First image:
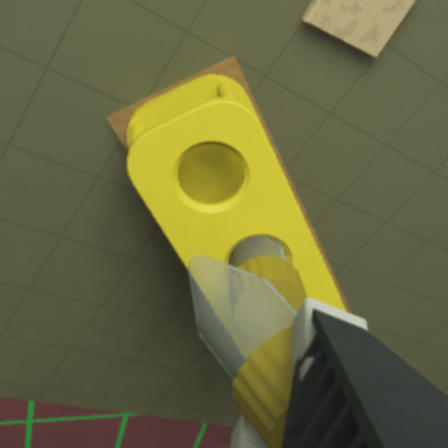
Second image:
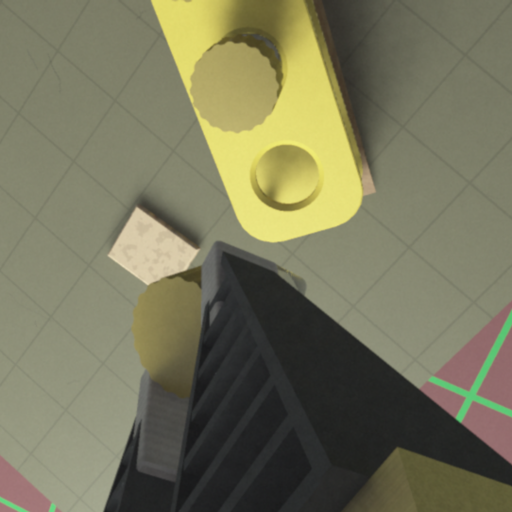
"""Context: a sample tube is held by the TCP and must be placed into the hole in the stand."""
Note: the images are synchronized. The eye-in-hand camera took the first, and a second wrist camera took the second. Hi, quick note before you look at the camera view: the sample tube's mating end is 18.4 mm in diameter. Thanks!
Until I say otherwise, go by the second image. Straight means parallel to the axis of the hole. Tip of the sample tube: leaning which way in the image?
Right

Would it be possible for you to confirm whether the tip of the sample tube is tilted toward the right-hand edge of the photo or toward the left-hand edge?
It is tilted toward the right-hand edge.

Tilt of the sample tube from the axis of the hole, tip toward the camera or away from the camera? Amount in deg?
Away, 9°

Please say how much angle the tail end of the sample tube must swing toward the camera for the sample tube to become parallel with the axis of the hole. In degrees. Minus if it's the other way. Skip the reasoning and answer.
-9

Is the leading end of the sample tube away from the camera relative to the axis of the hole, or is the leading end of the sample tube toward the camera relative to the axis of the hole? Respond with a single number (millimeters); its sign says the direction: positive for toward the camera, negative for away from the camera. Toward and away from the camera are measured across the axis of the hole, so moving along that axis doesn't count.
-6

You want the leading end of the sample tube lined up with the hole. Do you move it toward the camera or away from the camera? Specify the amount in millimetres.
Toward, 6 mm

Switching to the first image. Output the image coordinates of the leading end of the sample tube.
x=196, y=263

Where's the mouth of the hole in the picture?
x=211, y=178

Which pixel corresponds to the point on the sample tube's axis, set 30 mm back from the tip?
x=271, y=353

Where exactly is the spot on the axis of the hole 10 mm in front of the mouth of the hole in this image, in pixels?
x=215, y=193

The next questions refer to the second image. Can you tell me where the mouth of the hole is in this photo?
x=286, y=176

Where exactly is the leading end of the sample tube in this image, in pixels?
x=297, y=285

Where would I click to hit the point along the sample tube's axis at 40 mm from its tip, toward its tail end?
x=200, y=329

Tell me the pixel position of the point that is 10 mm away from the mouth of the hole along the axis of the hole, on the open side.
x=283, y=188

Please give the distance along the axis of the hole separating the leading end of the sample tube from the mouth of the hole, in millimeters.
56 mm

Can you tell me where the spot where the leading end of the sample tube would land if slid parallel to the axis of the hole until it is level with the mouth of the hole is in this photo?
x=311, y=199

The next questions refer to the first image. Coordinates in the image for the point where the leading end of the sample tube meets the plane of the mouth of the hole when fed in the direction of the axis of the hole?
x=181, y=158
